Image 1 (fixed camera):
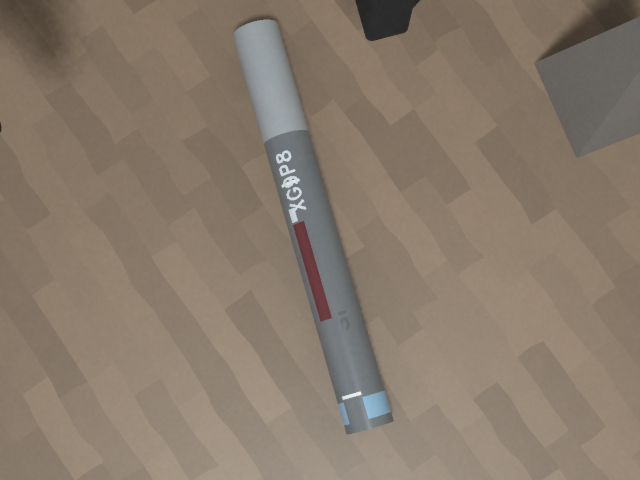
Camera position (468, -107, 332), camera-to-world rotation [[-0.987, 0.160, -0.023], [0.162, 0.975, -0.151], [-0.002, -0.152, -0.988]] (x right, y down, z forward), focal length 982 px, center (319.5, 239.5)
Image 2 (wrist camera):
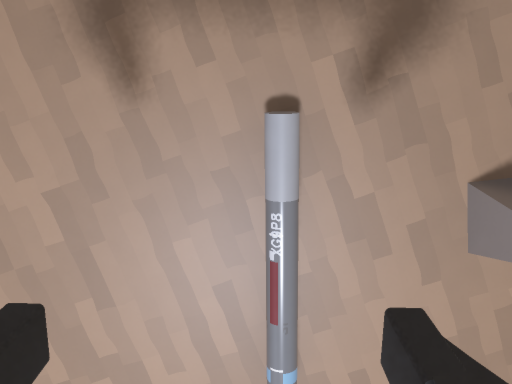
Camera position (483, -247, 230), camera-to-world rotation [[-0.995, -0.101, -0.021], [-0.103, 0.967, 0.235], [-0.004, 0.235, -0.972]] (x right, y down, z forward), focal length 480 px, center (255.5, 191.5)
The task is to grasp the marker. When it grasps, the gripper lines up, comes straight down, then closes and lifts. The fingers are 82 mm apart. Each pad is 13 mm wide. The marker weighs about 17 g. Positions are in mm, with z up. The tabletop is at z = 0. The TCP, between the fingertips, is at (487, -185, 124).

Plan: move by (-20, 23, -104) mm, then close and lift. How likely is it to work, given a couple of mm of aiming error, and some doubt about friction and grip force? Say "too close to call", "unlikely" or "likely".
unlikely
